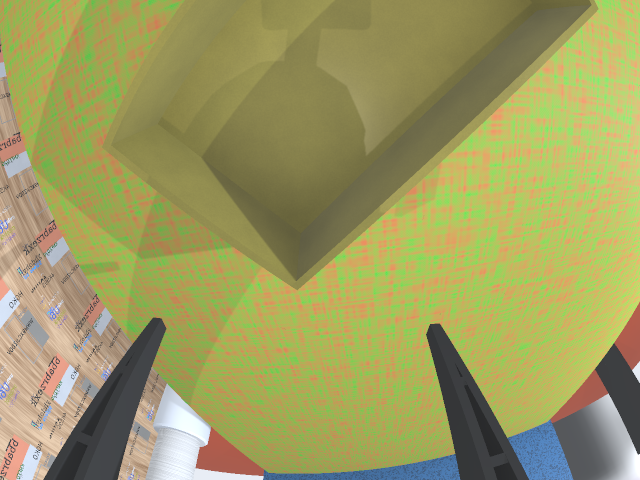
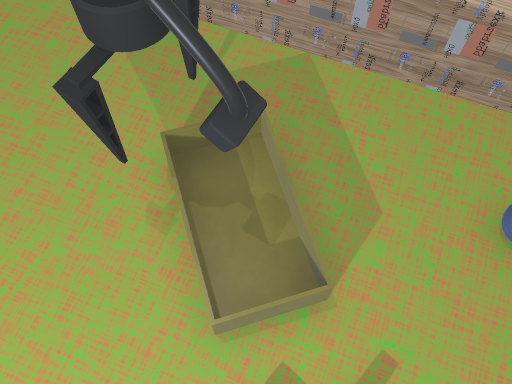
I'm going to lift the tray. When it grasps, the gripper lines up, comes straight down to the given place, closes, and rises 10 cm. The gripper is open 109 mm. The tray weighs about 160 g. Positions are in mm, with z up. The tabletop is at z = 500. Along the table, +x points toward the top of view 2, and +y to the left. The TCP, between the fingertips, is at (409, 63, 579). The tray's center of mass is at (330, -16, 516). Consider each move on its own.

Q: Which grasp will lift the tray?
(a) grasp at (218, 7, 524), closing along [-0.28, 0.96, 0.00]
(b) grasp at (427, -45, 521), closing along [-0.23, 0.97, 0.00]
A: (b)

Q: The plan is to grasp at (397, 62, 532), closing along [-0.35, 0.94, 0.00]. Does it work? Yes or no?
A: Yes

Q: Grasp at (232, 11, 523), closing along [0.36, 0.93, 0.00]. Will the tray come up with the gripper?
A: No.
